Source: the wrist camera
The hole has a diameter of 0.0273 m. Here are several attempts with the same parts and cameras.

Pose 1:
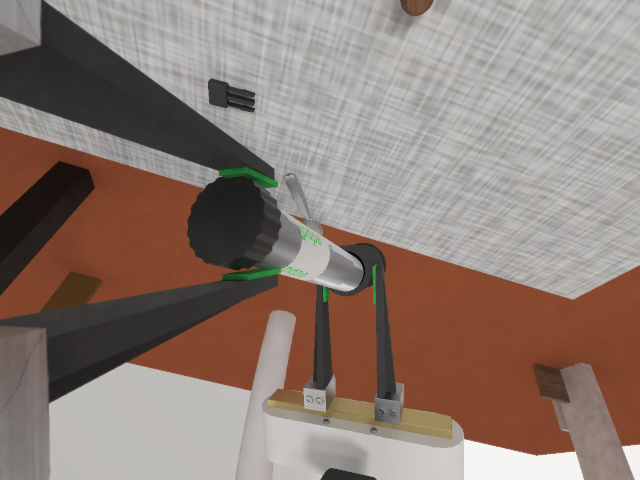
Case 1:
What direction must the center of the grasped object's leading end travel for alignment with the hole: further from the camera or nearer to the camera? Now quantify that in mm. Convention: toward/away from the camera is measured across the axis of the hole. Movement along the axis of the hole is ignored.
Further, 1.4 mm
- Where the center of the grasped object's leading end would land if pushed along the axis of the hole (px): (347, 272)

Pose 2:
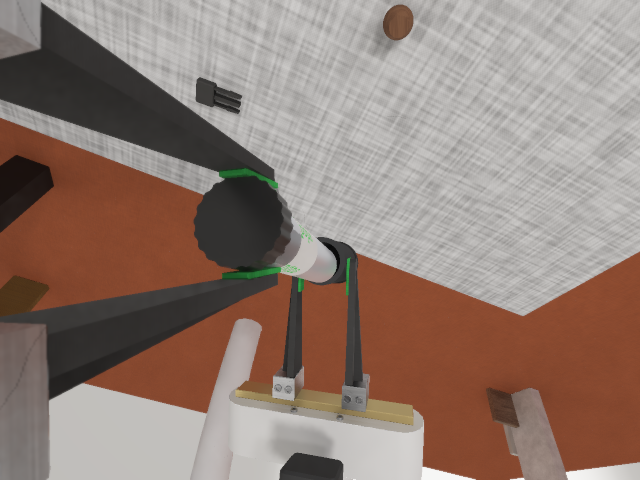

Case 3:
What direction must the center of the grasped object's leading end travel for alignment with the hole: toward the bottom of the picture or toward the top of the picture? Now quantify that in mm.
Up, 2.8 mm
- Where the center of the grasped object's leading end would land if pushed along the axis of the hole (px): (323, 264)

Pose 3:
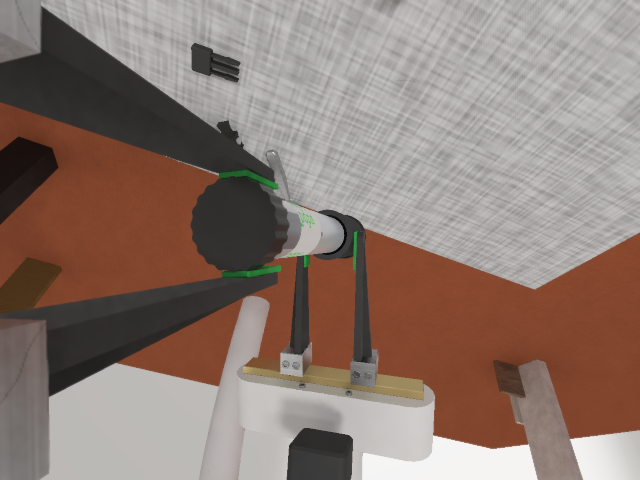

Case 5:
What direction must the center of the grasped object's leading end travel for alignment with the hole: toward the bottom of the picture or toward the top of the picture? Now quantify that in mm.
0.0 mm
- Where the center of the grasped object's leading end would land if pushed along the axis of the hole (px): (327, 234)

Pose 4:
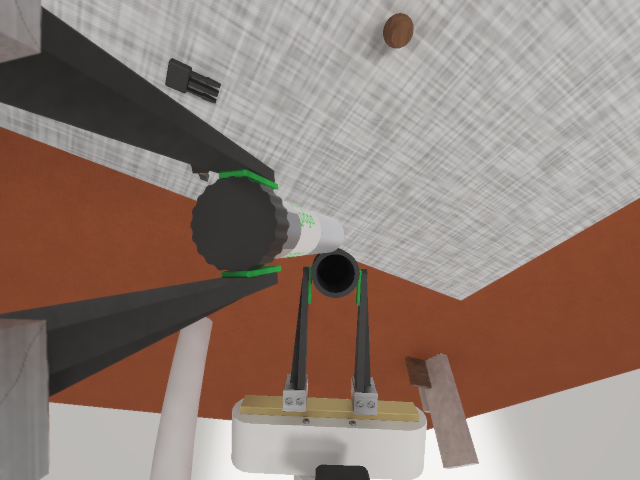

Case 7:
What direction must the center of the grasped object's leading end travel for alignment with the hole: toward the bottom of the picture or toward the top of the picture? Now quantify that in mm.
Down, 27.0 mm
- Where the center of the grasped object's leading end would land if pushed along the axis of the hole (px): (326, 235)

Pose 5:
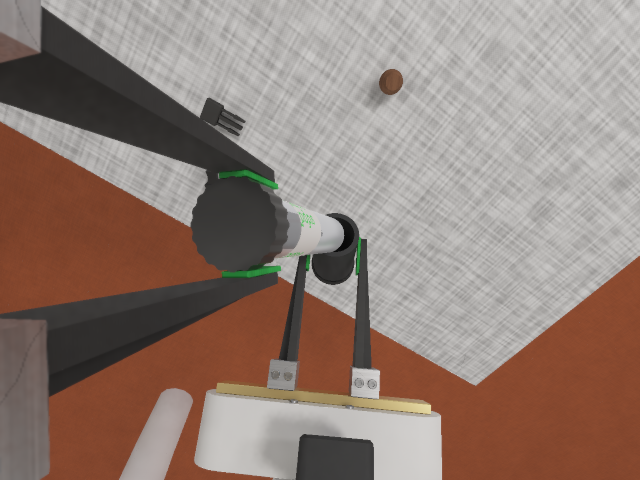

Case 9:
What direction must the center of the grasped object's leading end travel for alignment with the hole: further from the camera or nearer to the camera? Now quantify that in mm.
Further, 5.4 mm
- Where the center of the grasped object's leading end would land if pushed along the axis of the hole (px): (326, 240)

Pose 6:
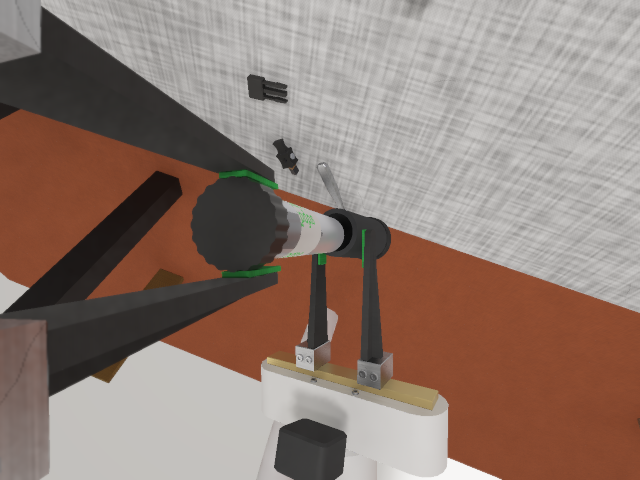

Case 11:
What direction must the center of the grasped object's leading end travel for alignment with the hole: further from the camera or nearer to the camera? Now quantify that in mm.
Nearer, 0.1 mm
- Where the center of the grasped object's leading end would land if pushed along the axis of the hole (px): (334, 236)

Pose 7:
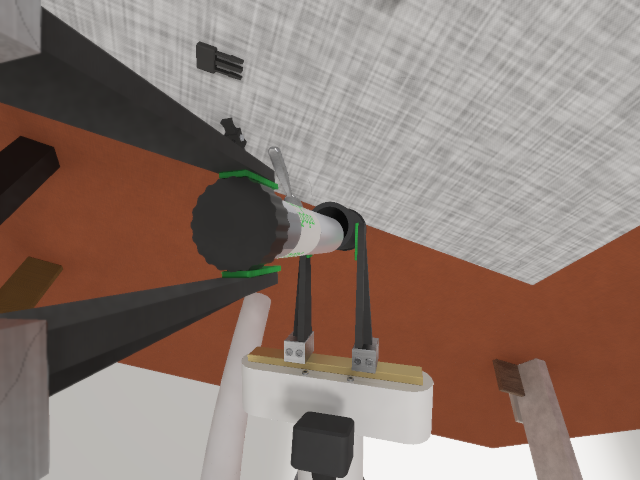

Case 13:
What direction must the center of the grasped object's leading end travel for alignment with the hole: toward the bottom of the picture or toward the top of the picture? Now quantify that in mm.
Up, 6.5 mm
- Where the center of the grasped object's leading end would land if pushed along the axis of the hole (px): (329, 235)

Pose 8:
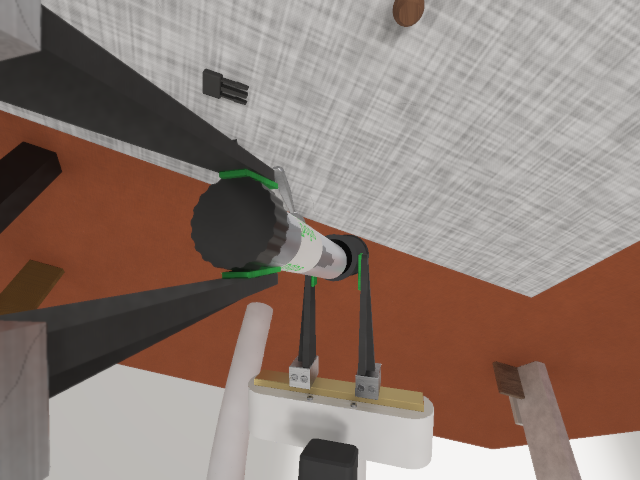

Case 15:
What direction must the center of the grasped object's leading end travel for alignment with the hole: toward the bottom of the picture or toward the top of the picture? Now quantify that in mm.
Up, 1.5 mm
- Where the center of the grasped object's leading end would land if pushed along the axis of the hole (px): (335, 259)
